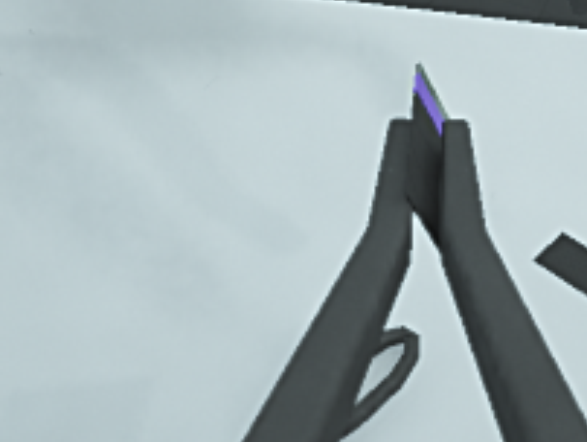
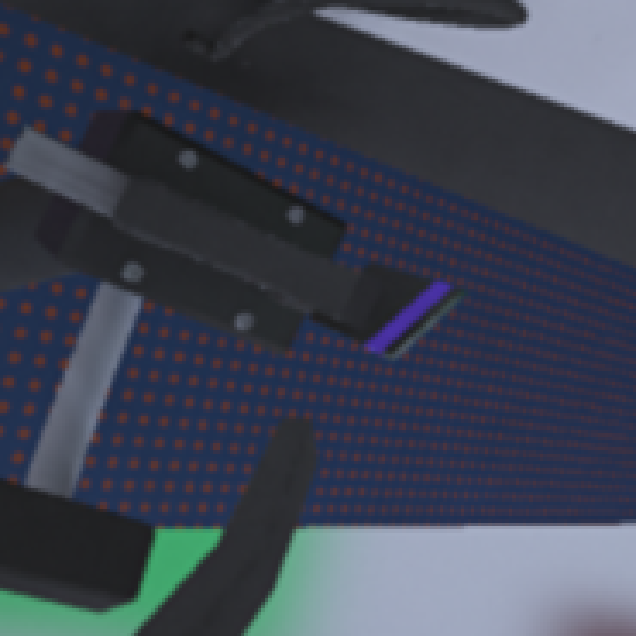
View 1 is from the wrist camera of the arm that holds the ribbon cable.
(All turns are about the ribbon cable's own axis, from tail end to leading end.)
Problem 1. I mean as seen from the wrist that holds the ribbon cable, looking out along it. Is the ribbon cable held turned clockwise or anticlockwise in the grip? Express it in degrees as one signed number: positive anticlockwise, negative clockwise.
+25.1

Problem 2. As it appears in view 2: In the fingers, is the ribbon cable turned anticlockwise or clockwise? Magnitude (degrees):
25.1 deg clockwise

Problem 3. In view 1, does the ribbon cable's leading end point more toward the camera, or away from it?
Away

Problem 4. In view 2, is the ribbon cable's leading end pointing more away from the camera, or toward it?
Toward
